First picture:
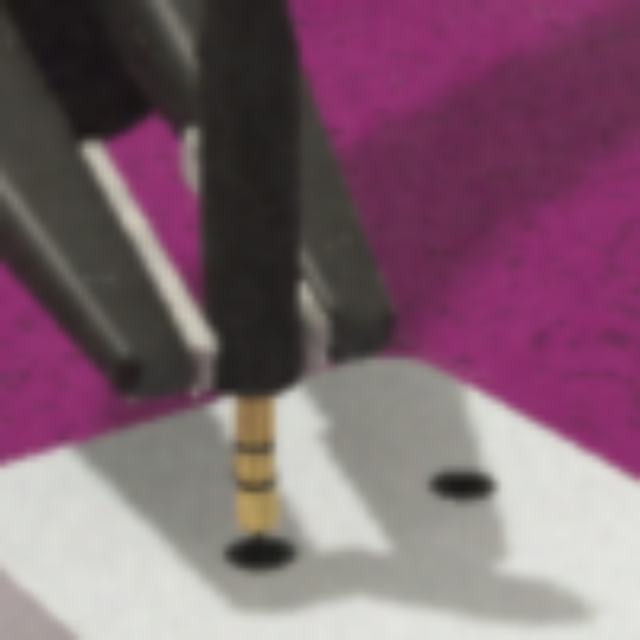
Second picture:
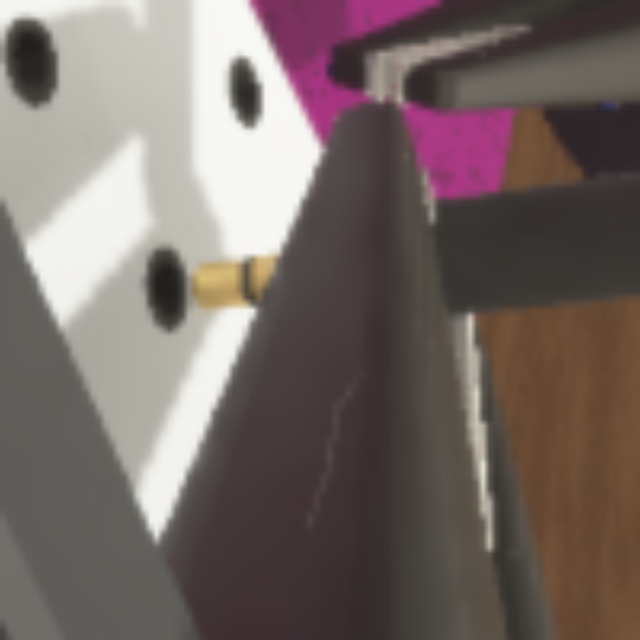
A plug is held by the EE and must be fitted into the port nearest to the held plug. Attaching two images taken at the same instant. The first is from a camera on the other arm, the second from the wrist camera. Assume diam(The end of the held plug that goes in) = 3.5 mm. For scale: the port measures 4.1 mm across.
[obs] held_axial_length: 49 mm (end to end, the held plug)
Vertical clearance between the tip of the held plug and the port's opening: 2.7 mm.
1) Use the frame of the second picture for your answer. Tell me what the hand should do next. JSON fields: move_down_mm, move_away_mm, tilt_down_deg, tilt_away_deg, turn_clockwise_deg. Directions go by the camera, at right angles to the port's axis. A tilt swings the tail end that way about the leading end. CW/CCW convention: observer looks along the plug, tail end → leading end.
{"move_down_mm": -0.2, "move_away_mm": 0.0, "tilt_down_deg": 0, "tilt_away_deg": 0, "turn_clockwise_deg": 0}
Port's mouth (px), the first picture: (260, 553)
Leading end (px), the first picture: (257, 526)
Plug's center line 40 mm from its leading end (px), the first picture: (247, 75)
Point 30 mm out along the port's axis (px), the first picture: (253, 227)
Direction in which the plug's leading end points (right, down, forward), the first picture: [0.00, 0.80, 0.60]
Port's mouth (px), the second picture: (167, 288)
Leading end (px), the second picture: (199, 287)
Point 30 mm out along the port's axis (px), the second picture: (551, 241)
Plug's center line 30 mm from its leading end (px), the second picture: (590, 240)
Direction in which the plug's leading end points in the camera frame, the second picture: [-0.92, 0.18, 0.36]
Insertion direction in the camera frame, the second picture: [-0.92, 0.18, 0.36]
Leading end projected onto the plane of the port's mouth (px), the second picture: (167, 291)
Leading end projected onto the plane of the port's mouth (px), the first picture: (258, 553)
